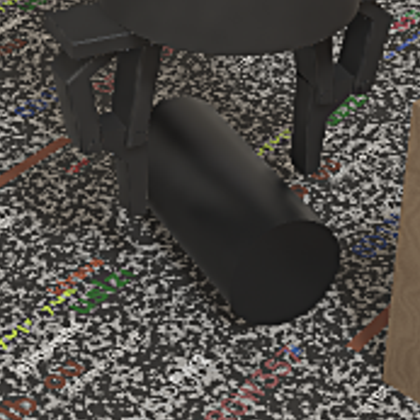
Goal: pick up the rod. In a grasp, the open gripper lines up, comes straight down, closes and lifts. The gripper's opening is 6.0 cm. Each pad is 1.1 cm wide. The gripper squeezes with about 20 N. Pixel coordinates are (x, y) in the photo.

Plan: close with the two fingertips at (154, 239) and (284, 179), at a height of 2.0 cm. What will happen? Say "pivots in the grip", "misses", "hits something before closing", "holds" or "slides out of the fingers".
holds
